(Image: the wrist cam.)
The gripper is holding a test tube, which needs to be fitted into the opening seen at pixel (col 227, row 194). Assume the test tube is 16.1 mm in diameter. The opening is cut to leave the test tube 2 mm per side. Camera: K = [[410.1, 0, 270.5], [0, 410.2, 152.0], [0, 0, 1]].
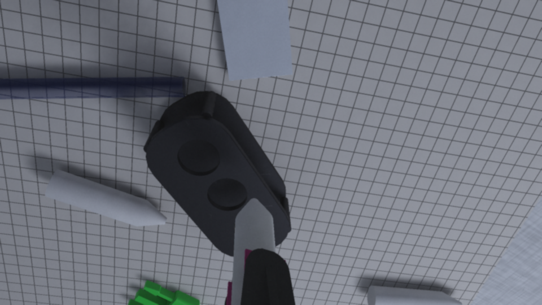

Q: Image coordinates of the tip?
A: [253, 201]
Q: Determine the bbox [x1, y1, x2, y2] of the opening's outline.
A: [207, 178, 247, 210]
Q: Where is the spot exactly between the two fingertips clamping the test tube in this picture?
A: [256, 271]
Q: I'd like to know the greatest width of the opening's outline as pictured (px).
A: 40 px
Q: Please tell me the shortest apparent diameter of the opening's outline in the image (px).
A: 32 px
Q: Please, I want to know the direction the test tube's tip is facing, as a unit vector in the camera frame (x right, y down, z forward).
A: [-0.05, -0.47, 0.88]
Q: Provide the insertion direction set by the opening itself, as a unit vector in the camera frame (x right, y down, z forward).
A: [-0.03, -0.51, 0.86]
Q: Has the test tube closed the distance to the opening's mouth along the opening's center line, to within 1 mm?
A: No
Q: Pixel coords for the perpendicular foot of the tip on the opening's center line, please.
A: [225, 216]
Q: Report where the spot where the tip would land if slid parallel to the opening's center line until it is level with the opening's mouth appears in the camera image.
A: [254, 181]
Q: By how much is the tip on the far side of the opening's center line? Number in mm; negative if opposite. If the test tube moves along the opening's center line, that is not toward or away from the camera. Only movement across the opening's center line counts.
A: -9
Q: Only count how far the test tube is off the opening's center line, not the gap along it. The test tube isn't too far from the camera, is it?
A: No, it isn't.
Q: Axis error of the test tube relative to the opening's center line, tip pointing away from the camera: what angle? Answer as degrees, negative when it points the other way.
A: 2.2
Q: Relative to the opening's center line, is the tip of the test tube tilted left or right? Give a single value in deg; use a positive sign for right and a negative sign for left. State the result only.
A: -0.6
